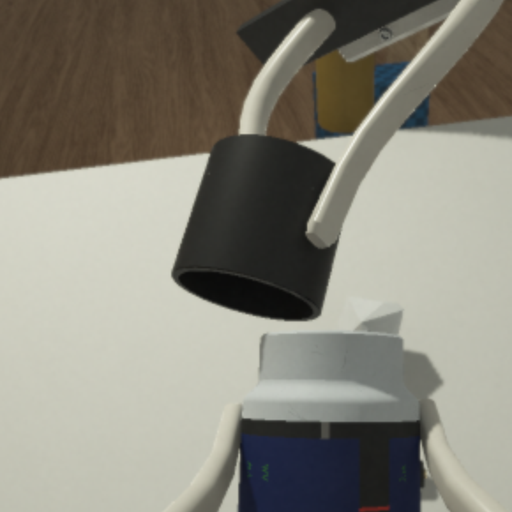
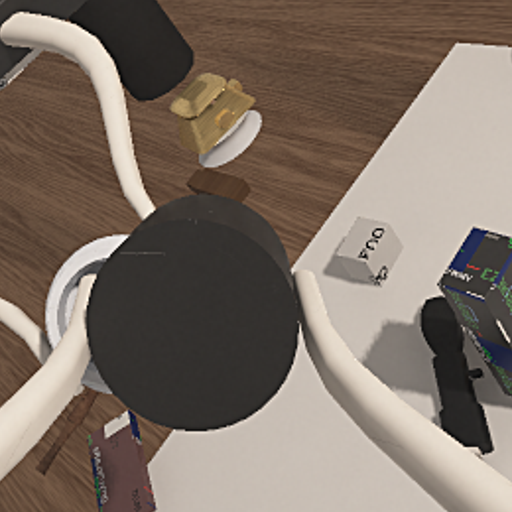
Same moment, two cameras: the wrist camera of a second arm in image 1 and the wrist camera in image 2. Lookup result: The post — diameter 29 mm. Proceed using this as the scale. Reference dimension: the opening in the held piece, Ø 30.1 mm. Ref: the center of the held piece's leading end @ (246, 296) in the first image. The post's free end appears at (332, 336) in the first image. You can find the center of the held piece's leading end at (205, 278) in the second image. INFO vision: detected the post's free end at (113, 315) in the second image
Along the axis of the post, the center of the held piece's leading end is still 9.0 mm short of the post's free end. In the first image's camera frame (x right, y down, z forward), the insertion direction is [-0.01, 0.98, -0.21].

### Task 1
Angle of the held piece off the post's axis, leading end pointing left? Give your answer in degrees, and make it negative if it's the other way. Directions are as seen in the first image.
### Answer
13

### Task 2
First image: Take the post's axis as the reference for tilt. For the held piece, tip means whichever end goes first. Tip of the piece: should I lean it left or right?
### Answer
Right.

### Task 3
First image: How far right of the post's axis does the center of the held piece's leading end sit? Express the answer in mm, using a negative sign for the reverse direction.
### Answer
-18.2

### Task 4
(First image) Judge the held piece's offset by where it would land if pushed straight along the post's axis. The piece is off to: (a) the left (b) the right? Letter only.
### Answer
a

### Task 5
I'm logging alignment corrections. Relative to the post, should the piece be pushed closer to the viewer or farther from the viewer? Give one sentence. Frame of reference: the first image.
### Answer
It should be pushed closer to the viewer.

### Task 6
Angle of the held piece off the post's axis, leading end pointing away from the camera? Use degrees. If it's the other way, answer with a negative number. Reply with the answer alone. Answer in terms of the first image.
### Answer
-7

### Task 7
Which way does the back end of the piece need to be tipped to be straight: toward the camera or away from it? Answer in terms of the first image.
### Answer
The back end needs to be tipped toward the camera.
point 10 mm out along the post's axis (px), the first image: (332, 287)
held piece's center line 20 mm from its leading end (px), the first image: (269, 214)
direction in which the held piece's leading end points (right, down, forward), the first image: [-0.22, 0.91, -0.34]
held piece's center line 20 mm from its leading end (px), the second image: (196, 306)
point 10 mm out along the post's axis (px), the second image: (106, 316)
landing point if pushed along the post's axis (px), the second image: (206, 279)
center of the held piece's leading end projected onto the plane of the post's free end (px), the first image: (244, 338)

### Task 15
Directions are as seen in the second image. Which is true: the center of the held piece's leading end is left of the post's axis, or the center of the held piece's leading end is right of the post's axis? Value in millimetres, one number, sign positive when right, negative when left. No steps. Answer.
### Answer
19.3

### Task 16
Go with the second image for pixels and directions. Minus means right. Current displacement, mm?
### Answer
-19.3 mm
